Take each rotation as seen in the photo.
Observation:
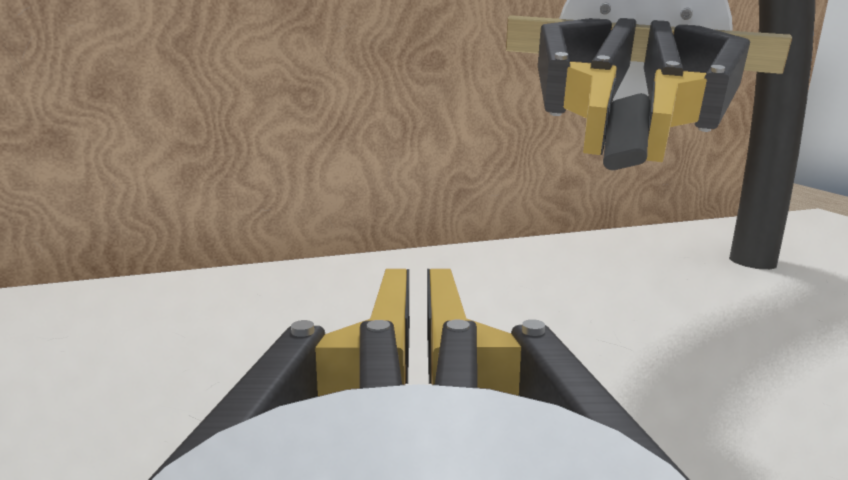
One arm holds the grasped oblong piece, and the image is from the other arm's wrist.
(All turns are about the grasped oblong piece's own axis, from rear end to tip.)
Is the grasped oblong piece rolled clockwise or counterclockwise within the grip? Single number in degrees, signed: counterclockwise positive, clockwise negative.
23
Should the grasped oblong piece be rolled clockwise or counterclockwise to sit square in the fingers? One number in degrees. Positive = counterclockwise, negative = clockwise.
-23
